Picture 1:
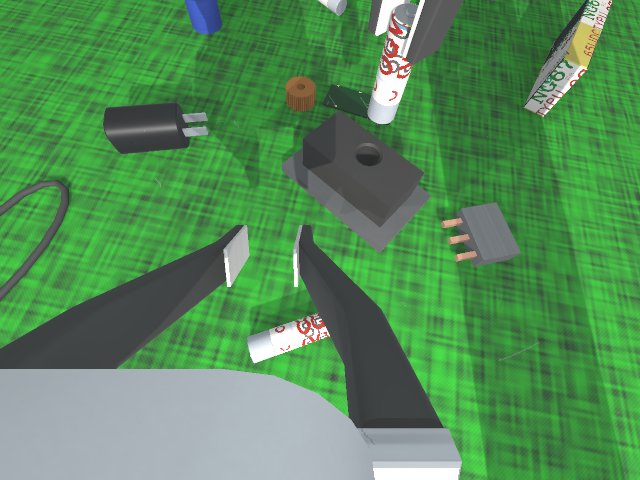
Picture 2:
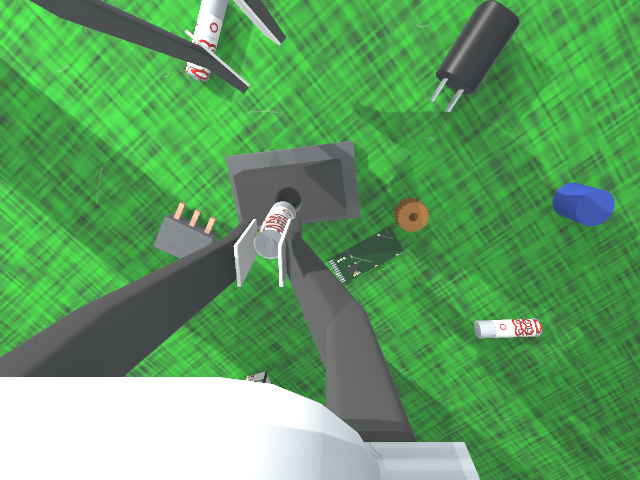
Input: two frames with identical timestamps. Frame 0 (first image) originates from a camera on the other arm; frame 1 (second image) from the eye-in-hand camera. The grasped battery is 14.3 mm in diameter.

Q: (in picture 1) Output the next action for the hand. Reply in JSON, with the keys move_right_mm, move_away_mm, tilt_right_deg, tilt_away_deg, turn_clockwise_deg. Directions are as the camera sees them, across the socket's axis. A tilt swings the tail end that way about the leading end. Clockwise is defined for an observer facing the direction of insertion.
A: {"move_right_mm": 0.0, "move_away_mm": 0.1, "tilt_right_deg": 0, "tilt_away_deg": 0, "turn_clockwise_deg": 0}
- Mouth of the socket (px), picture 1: x=368, y=154
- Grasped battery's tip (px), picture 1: x=380, y=114
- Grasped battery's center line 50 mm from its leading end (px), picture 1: x=411, y=14
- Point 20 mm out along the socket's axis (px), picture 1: x=375, y=131
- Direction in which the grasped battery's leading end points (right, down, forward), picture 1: [-0.07, 0.40, 0.91]
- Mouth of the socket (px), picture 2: x=289, y=200
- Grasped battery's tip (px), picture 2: x=283, y=213
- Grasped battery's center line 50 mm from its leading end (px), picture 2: x=270, y=243
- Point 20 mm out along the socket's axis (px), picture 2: x=285, y=208
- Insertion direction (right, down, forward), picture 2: [0.00, -0.32, 0.95]
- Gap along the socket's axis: 33 mm
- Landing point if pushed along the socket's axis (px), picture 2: x=289, y=200
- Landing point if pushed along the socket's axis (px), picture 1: x=368, y=154
